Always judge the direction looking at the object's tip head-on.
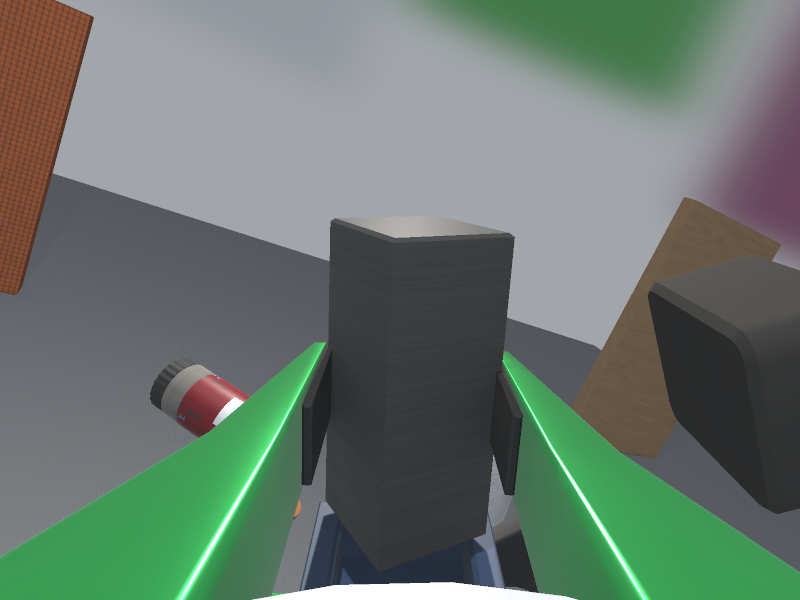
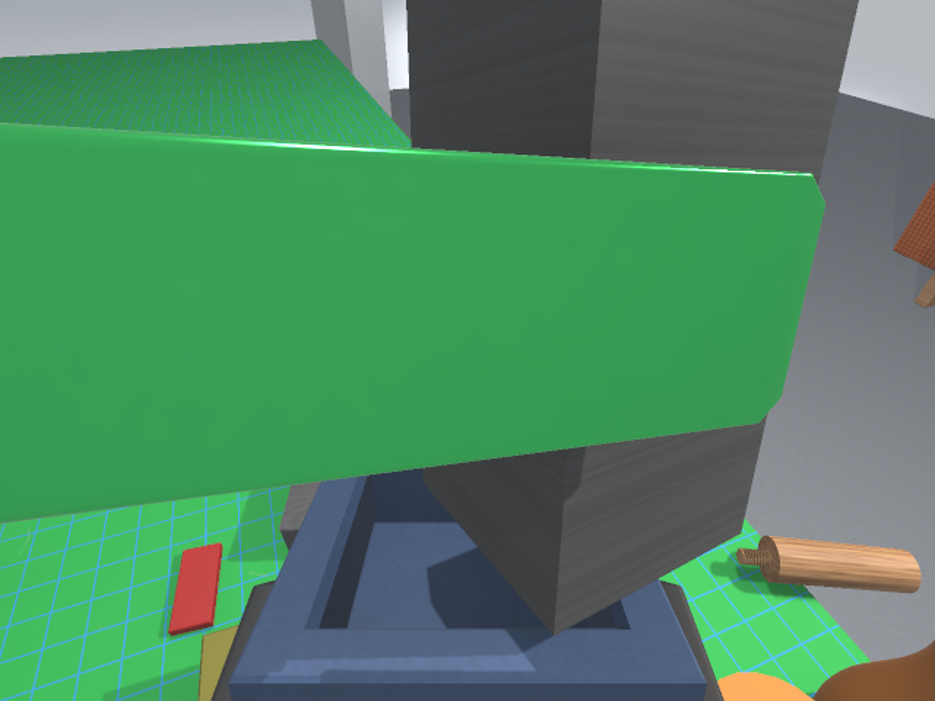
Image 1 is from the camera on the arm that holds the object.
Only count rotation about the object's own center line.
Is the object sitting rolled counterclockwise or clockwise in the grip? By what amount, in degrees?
30 degrees clockwise

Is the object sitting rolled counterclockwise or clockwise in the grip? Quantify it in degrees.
30 degrees clockwise
